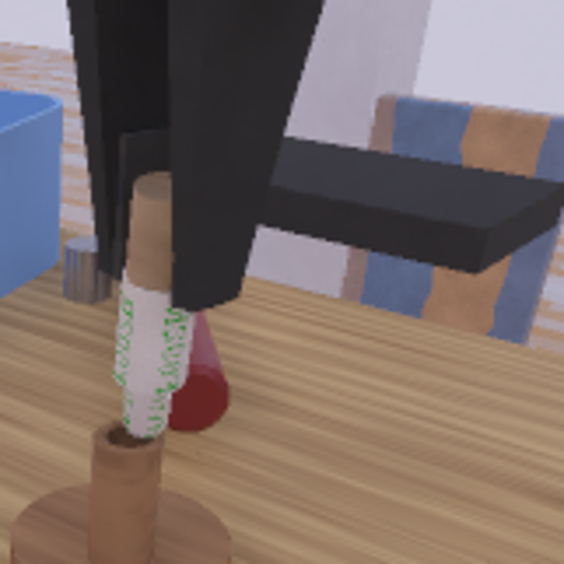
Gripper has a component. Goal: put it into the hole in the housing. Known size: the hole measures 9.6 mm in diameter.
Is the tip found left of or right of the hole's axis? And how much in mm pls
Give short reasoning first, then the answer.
Tip at (144, 427), hole at (128, 435)
Gap along the axis ≈ 0.6 mm
Pushed straight in, it lands at (143, 429)
Its miss has a component of 14.8 px right
Scale that way ≈ 4.89 px/mm
Offset = 14.8 / 4.89 = 3.0 mm
So: Right, 3.0 mm
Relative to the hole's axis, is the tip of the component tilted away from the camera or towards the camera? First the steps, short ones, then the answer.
If it were straight, the component would be seen about 62° from end-on
It's seen about 55° from end-on
Its tail end leans 62 - 55 = 7° towards the camera, so its tip points away from the camera
So: Away
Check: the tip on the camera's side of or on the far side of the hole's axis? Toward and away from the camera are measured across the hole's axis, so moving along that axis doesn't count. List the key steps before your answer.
Tip at (144, 427), hole at (128, 435)
Gap along the axis ≈ 0.6 mm
Pushed straight in, it lands at (143, 429)
Its miss has a component of 6.2 px away from the camera
Scale that way ≈ 2.27 px/mm
Offset = 6.2 / 2.27 = 2.7 mm
So: Far side
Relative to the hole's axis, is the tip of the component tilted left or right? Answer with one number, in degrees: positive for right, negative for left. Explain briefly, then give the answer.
Tip at (144, 427)
30 mm back along its center line: (158, 296)
If it were straight, that would be at (155, 287)
The difference has a component of 4.0 px right
At about 5.34 px/mm, that's 4.0 / 5.34 = 0.7 mm
Its tail end leans asin(0.7 / 30) = 1° that way, so its tip points left
So: -1
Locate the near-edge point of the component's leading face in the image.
(143, 437)
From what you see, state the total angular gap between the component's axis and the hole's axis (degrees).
8°
